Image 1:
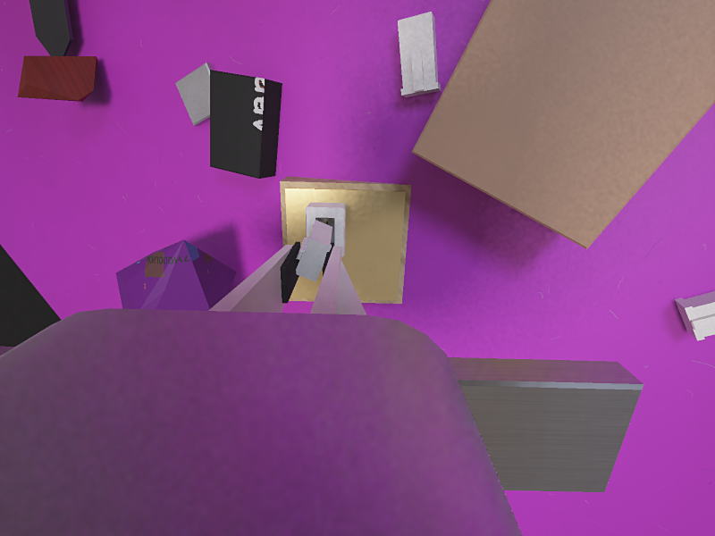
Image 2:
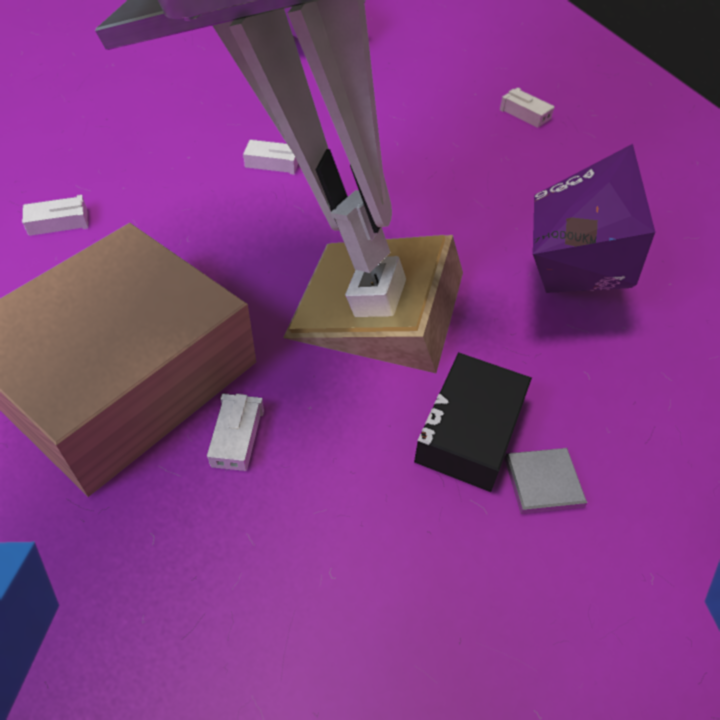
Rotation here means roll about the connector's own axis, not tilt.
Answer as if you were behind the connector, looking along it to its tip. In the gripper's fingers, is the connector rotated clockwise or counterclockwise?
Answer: clockwise
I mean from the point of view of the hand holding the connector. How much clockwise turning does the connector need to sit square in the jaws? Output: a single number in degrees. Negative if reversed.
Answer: -23
